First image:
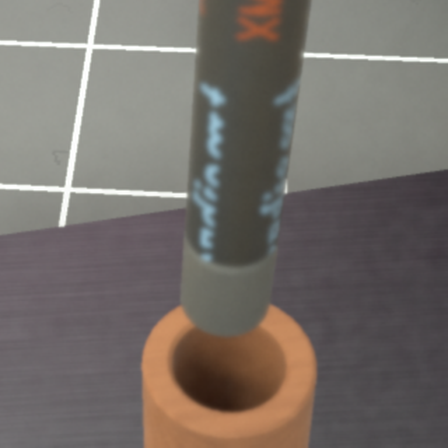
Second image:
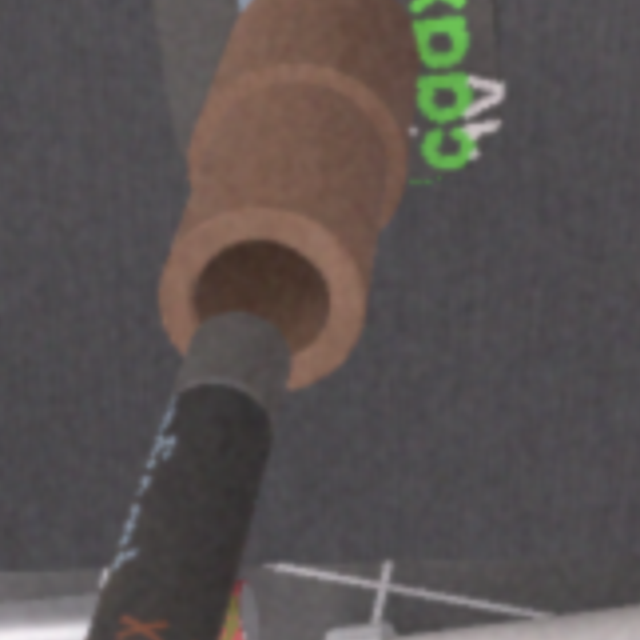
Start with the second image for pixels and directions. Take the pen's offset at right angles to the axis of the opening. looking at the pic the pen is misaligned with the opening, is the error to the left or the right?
to the left
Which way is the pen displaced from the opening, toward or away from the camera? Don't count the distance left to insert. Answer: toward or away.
toward
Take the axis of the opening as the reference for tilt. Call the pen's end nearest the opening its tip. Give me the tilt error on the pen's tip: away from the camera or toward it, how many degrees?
Toward the camera, 2°
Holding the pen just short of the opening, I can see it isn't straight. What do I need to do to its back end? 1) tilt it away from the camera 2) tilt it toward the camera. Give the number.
2
